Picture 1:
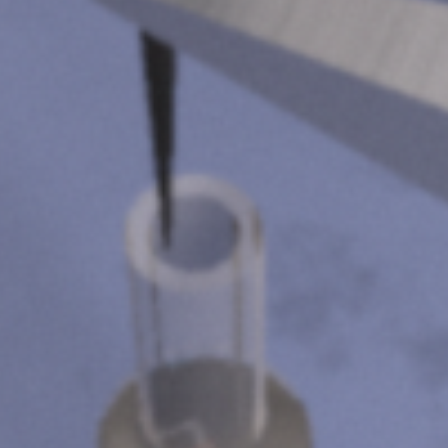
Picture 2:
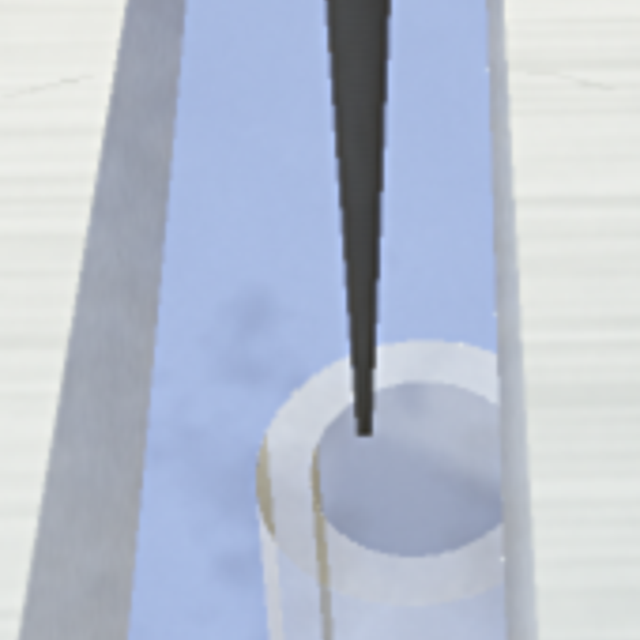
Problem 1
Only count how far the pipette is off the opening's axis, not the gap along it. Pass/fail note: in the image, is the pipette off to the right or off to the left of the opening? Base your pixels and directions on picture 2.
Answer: Off to the left
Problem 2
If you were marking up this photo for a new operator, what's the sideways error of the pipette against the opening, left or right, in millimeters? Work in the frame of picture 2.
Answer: Left, 3.2 mm
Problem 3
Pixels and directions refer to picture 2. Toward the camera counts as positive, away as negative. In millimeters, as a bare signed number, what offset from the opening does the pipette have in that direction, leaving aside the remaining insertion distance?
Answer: -2.9
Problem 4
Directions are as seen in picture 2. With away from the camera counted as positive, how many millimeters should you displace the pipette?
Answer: -2.9 mm
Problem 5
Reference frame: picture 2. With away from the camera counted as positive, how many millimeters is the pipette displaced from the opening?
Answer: 2.9 mm
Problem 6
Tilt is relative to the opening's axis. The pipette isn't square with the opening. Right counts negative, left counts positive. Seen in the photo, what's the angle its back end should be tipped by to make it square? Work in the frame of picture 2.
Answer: 2.0°
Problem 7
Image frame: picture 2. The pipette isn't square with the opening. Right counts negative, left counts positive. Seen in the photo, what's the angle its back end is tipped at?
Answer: -2.0°
